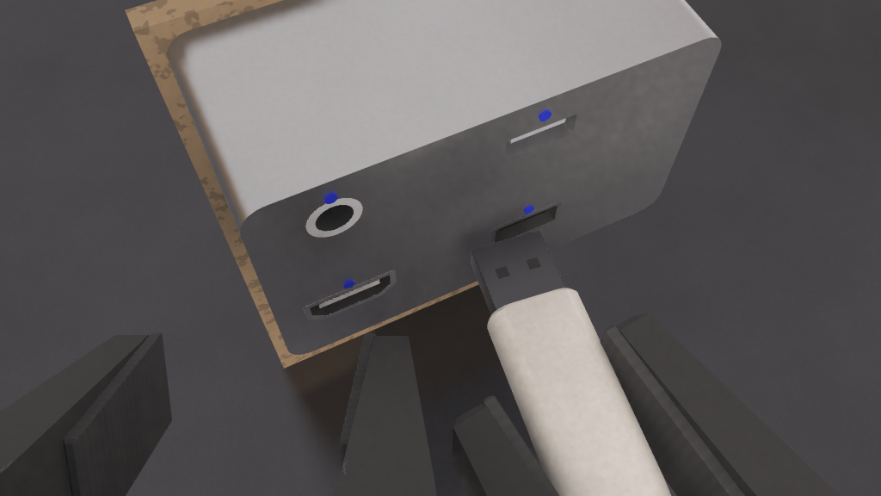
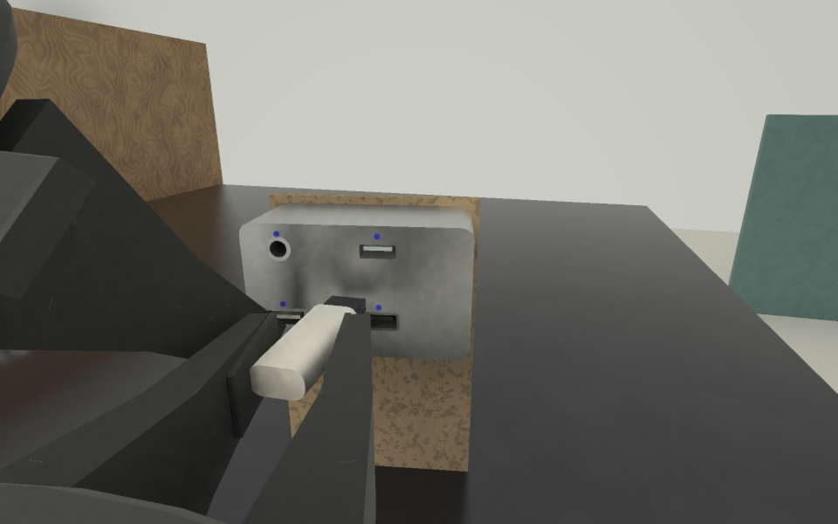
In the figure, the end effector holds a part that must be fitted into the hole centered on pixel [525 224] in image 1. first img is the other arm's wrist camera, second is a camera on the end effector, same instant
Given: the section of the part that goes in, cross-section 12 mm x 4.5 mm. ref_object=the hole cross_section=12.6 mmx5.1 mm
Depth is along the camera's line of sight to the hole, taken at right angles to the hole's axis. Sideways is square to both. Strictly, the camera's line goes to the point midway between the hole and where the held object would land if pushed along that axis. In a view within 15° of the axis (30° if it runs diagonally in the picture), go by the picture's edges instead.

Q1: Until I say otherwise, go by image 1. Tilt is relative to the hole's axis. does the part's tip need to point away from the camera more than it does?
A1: no
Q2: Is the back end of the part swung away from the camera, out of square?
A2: No
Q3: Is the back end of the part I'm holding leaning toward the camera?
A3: Yes.
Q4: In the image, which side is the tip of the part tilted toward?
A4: Right
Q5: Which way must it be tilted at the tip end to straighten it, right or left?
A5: left
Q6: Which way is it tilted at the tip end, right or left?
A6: right
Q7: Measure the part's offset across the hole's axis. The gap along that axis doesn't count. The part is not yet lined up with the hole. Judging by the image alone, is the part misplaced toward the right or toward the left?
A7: Toward the left
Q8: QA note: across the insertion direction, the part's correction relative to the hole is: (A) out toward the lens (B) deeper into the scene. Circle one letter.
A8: B
